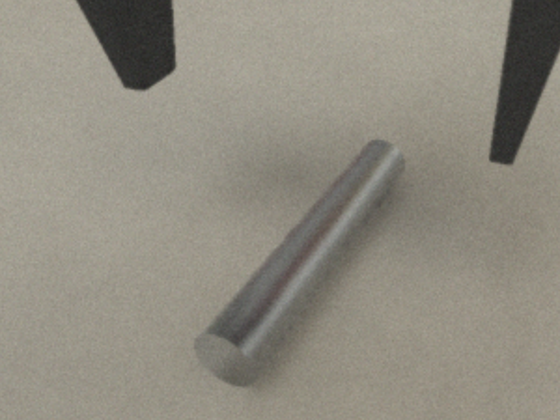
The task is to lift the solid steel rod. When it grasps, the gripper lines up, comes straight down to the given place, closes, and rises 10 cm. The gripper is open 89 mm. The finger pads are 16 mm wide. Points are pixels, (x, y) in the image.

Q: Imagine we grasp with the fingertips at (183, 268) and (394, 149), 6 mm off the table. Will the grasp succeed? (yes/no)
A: no
